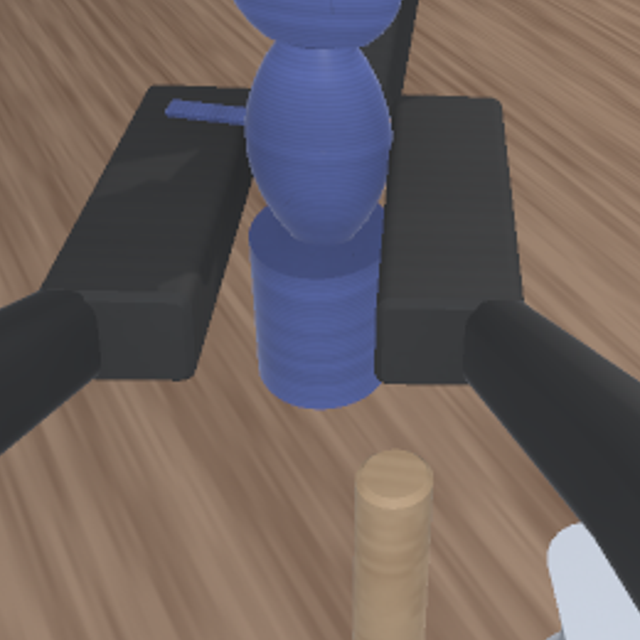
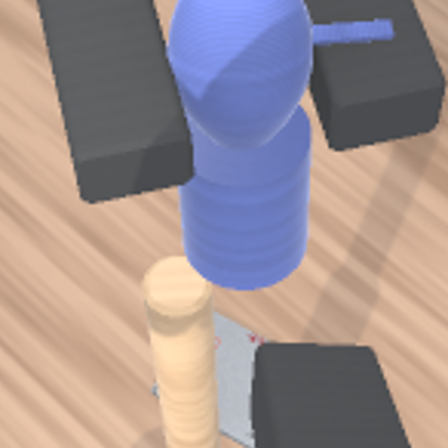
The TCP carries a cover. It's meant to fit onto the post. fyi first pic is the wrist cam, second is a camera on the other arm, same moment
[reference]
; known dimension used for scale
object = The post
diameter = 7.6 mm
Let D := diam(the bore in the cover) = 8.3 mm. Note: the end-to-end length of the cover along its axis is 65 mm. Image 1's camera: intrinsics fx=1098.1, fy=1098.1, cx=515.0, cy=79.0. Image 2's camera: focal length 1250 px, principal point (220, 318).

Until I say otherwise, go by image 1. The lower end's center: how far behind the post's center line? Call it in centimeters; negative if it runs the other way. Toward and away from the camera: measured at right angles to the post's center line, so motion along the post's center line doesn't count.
0.4
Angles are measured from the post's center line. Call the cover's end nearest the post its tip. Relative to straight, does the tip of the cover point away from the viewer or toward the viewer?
away
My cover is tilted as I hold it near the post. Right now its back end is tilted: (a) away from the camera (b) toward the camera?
b
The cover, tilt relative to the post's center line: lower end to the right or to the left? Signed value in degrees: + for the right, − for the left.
1
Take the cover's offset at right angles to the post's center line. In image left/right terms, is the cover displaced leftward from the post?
Yes
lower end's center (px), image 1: (326, 360)
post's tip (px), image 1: (394, 473)
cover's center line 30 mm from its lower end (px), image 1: (317, 94)
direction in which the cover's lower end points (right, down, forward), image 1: [-0.07, 0.85, 0.52]
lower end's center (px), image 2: (245, 241)
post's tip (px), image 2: (176, 282)
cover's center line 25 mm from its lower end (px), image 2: (240, 58)
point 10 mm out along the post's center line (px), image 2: (171, 233)
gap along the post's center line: 1.1 cm
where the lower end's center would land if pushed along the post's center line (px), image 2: (245, 294)
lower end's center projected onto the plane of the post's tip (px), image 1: (325, 447)
